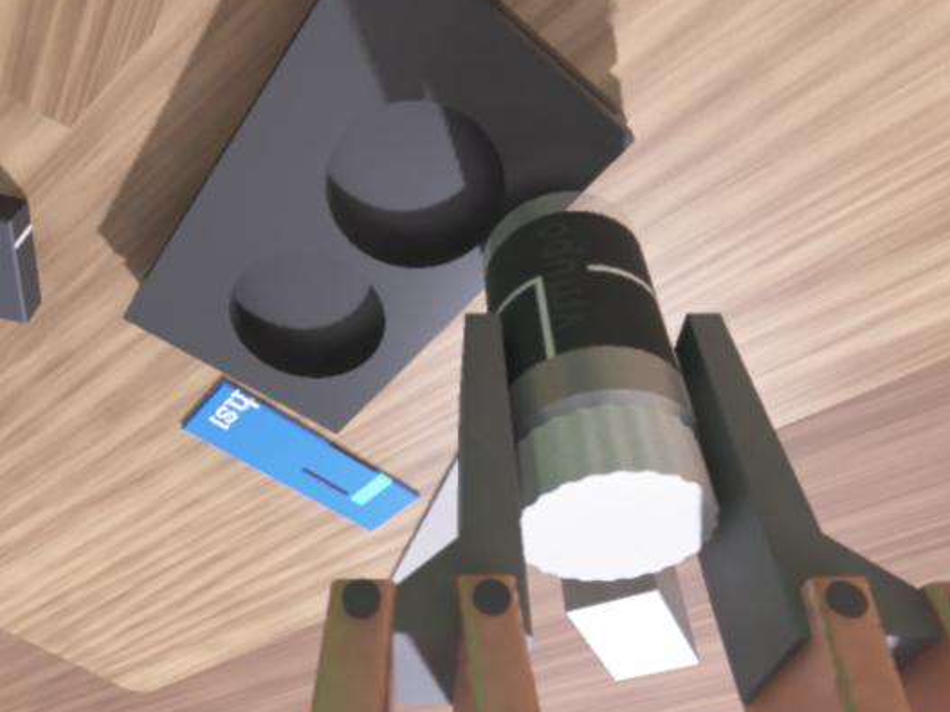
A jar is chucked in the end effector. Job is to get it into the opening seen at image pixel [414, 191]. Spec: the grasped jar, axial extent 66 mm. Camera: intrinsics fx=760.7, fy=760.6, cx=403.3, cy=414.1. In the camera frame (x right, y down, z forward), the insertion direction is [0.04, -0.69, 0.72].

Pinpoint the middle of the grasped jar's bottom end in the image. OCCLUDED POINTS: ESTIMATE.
(558, 252)

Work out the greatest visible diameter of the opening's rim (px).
180 px

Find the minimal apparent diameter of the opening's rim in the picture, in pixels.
167 px

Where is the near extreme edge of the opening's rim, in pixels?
(402, 101)

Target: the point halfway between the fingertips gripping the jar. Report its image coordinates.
(581, 360)

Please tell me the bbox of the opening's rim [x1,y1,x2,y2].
[325, 100, 505, 268]

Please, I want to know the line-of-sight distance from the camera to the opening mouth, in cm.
15.5 cm

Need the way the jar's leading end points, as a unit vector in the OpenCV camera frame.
[0.01, -0.75, 0.66]

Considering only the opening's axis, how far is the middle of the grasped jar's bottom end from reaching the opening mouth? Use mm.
2.5 mm

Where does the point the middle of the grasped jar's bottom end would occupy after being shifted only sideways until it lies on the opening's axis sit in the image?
(414, 197)

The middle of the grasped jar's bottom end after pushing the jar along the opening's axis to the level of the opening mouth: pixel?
(557, 246)

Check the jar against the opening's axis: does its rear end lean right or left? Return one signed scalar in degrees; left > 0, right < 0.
-1

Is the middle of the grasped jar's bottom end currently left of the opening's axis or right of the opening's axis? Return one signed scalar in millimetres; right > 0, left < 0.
+27.4

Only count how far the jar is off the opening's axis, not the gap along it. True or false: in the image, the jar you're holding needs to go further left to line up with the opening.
True

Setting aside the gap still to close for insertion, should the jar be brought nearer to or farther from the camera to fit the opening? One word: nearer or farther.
nearer

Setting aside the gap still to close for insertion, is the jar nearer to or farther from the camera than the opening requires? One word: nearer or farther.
farther

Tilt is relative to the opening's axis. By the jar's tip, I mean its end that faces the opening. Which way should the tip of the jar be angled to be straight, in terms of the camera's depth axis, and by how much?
Away from the camera, 6°

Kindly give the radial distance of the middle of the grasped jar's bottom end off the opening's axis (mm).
31.4 mm
